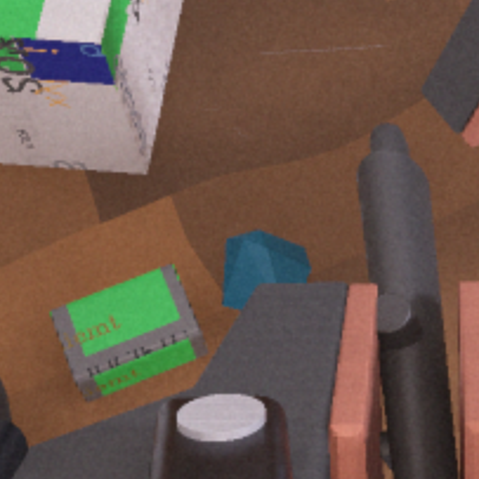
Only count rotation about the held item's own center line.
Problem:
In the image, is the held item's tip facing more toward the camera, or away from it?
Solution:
away
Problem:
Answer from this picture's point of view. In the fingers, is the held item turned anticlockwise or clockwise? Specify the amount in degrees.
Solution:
anticlockwise, 13°
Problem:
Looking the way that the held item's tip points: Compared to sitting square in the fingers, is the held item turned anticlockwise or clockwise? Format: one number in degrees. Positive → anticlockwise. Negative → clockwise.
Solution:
13
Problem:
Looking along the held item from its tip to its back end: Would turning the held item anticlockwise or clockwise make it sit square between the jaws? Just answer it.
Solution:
anticlockwise
